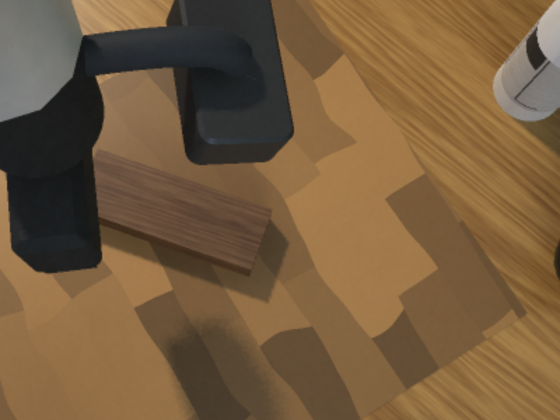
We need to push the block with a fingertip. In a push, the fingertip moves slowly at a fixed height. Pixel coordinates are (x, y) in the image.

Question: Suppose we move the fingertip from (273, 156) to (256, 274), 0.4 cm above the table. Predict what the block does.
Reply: It slides, and turns clockwise by about 30° (seen from above).
